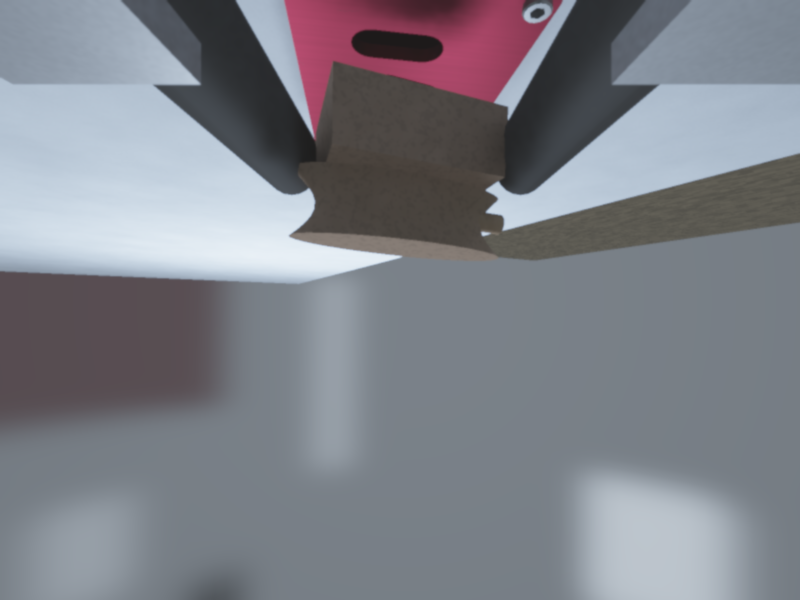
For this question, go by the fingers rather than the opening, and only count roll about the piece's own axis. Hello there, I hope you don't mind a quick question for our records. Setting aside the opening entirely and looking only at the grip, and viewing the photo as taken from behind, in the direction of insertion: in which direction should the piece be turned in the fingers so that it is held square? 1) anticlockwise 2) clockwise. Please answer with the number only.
1
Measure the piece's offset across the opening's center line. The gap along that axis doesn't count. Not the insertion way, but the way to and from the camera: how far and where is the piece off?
0.9 mm too far from the camera
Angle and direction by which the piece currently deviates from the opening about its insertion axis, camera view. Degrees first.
12° clockwise
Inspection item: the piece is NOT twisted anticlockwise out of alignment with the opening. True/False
True
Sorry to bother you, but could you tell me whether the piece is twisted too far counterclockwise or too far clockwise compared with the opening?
Clockwise
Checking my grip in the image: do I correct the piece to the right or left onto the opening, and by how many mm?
Left, 2.6 mm
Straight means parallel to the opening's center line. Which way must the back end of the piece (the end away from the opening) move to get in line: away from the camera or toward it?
Away from the camera
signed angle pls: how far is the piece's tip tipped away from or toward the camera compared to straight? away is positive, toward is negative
+5°
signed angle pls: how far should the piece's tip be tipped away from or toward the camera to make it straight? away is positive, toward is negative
-5°
